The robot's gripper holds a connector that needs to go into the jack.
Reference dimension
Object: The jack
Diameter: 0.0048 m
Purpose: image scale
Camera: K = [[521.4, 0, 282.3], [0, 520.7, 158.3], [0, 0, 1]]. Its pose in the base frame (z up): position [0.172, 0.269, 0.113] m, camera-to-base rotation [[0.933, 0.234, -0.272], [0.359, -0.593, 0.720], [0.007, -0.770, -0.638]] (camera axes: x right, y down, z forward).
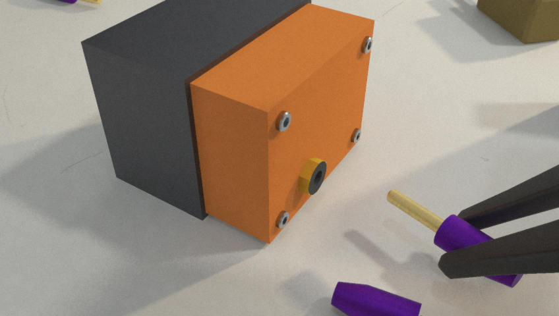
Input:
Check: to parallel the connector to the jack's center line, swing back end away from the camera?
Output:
Yes
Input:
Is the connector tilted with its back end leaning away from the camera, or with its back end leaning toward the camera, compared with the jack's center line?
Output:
Toward
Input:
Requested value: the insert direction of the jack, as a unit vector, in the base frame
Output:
[-0.98, 0.20, 0.00]
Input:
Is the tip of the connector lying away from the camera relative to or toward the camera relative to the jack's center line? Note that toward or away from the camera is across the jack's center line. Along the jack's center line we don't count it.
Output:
Away
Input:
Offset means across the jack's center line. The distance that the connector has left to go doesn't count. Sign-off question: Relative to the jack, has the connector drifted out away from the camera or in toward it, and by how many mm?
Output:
Out away from the camera, 2.3 mm
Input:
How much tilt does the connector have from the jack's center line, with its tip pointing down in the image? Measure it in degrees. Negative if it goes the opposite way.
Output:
-10.3
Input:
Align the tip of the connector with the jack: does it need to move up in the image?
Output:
No
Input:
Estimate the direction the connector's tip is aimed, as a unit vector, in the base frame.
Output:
[-0.88, 0.47, -0.03]
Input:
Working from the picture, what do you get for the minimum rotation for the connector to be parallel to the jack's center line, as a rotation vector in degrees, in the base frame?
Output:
[0, 2, 17]
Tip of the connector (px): (389, 194)
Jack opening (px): (317, 178)
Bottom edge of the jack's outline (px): (314, 185)
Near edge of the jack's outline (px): (315, 177)
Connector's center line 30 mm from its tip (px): (486, 256)
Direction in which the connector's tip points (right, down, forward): [-0.66, -0.46, 0.60]
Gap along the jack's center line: 20.4 mm
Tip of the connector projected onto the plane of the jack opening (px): (324, 167)
